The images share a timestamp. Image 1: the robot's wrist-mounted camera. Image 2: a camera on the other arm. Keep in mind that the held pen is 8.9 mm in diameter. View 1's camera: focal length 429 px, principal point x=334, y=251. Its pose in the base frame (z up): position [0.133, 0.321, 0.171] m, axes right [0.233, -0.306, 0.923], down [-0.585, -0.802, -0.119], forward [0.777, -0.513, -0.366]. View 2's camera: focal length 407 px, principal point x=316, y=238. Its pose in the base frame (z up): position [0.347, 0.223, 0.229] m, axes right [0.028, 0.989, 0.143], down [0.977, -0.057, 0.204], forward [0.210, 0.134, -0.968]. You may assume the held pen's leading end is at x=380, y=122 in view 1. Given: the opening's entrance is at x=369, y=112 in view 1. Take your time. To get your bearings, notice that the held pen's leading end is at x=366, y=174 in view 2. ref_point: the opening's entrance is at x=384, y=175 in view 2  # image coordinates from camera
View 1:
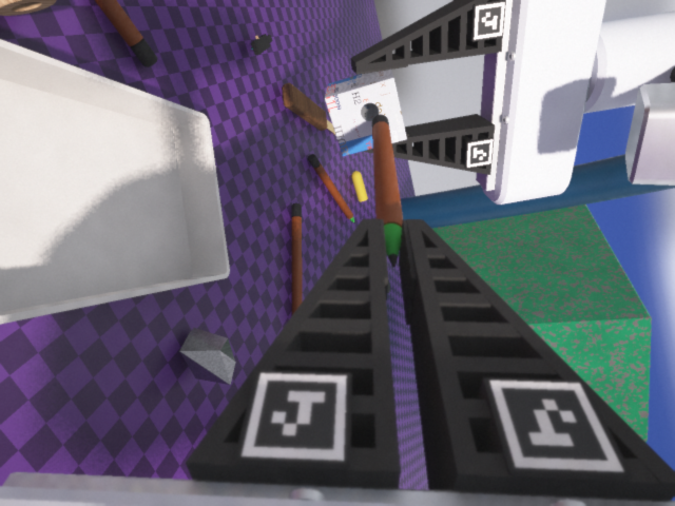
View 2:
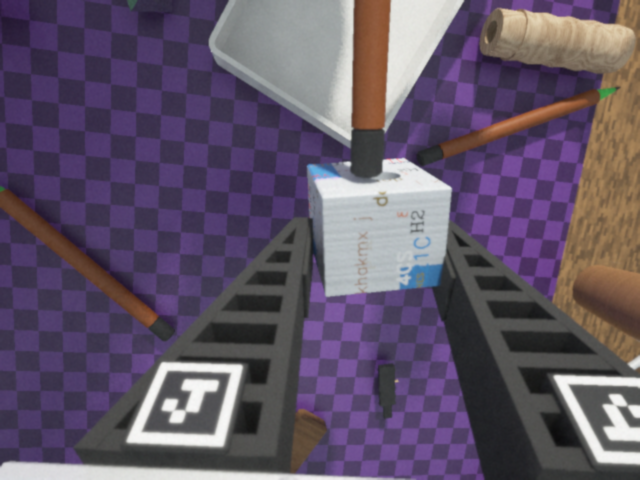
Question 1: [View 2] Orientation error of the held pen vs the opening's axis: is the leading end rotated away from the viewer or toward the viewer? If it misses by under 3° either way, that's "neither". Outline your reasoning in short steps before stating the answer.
If it were straight, the held pen would be seen about 76° from end-on
It's seen about 76° from end-on
Its back end leans 76 - 76 = 0°
So: neither
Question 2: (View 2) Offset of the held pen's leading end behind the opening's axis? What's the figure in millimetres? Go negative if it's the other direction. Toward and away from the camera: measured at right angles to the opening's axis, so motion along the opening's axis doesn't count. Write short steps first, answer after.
View 2: leading end at x=366, y=174, opening at x=384, y=175
View 1: leading end at x=380, y=122, opening at x=369, y=112
Let g be the gap along the axis, d the offset away from view 2's camera, and s the offset to the right in view 2
s ≈ -5.0 mm
In view 2 it looks 0.2 mm out along the axis: 0.97 g + 0.25 d + 0.01 s = 0.2
In view 1 it looks 5.2 mm across the axis (right is positive): -1.0 d + 0.08 s = 5.2
Solving: g = 1.7 mm, d = -5.6 mm
So: -5.6
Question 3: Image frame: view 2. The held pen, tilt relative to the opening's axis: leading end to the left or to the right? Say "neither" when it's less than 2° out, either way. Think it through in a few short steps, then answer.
Leading end at x=366, y=174
30 mm back along its center line: x=370, y=55
If it were straight, that would be at x=367, y=55
The difference has a component of 2.7 px to the right
At about 4.1 px/mm, that's 2.7 / 4.1 = 0.7 mm
Its back end leans asin(0.7 / 30) = 1° that way, so its leading end points to the left
So: neither
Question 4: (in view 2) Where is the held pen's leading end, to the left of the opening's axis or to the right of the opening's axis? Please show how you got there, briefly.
Leading end at x=366, y=174, opening at x=384, y=175
Gap along the axis ≈ 1.6 mm
Pushed straight in, it lands at x=366, y=180
Its miss has a component of 17.8 px to the left
Scale that way ≈ 3.59 px/mm
Offset = 17.8 / 3.59 = 5.0 mm
So: left
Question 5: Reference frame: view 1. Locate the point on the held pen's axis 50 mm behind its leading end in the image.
x=383, y=158
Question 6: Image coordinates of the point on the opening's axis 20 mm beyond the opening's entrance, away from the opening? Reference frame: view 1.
x=370, y=125
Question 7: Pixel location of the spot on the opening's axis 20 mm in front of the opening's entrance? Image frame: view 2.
x=386, y=102
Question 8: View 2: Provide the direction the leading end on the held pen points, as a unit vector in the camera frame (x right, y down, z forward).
[0.01, 0.92, 0.38]
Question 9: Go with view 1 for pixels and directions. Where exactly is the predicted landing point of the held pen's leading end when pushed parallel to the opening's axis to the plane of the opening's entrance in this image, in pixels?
x=380, y=121
